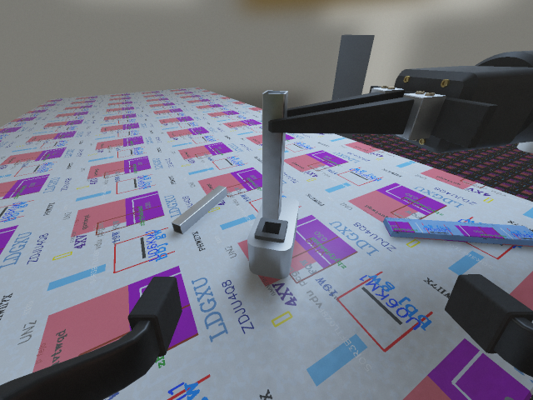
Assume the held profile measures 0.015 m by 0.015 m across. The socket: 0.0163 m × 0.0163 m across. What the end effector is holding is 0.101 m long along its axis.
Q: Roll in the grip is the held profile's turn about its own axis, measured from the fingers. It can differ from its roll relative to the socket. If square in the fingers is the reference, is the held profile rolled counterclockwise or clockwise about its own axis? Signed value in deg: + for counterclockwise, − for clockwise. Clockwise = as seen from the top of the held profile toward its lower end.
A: -25

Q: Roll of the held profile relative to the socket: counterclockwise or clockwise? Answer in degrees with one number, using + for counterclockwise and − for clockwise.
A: -1

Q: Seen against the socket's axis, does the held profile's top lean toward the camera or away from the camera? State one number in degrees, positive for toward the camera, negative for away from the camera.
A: 0

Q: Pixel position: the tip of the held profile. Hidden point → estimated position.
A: (271, 213)

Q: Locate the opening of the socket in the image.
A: (271, 227)

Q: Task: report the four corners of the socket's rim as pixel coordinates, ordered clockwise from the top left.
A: (265, 221), (281, 223), (278, 234), (261, 231)

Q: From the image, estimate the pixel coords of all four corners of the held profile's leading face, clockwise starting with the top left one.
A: (265, 208), (281, 210), (278, 220), (262, 217)

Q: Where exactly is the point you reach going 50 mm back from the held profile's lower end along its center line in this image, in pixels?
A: (273, 163)

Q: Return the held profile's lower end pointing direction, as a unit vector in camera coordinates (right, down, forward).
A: [0.01, 0.82, 0.57]

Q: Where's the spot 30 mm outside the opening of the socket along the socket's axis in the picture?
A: (272, 202)

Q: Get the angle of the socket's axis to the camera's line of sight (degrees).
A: 49°

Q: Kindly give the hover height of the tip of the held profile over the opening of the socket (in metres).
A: 0.017 m

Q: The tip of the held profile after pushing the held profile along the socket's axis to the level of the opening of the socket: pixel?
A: (271, 228)
